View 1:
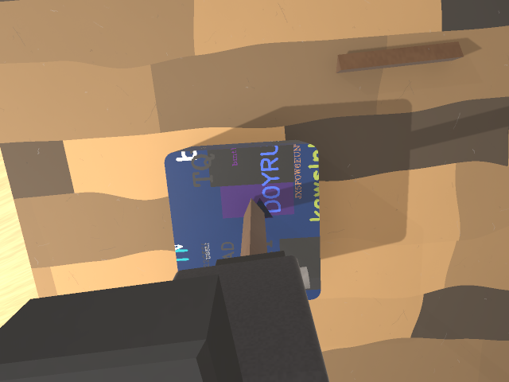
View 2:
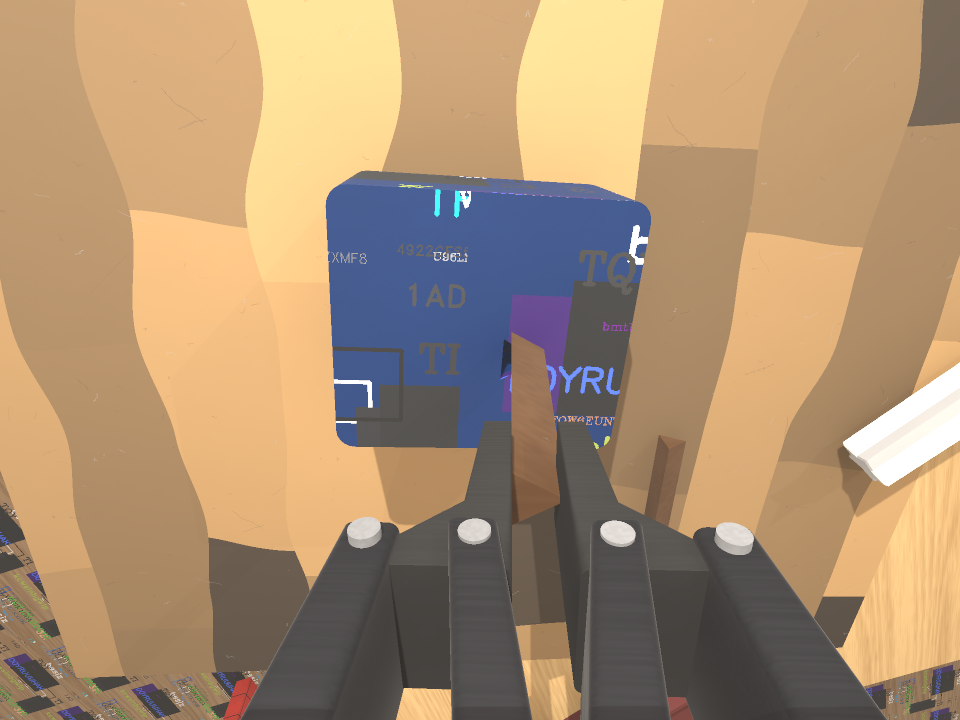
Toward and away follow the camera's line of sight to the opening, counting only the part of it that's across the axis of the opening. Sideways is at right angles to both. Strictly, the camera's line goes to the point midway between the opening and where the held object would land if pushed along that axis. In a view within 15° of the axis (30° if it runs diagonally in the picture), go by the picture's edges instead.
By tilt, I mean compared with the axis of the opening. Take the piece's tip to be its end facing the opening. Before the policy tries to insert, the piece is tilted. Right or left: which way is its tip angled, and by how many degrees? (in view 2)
Right, 7 degrees
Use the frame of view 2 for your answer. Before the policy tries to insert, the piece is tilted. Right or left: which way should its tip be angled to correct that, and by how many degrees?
Left, 7 degrees
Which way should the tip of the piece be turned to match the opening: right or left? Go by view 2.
Left
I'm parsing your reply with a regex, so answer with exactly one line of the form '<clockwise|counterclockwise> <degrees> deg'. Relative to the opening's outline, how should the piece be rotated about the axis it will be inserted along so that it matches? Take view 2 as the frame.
clockwise 5 deg
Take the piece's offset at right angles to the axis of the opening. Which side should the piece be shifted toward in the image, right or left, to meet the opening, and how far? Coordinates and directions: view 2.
Left, 3 mm
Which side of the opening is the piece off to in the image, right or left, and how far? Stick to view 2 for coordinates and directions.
Right, 3 mm
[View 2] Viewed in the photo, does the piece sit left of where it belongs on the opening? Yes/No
No
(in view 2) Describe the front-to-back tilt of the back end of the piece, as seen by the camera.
Leaning toward the camera
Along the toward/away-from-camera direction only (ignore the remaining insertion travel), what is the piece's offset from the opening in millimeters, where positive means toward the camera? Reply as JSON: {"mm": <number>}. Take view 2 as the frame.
{"mm": 3}
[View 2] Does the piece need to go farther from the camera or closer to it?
Farther from the camera, by 3 mm.
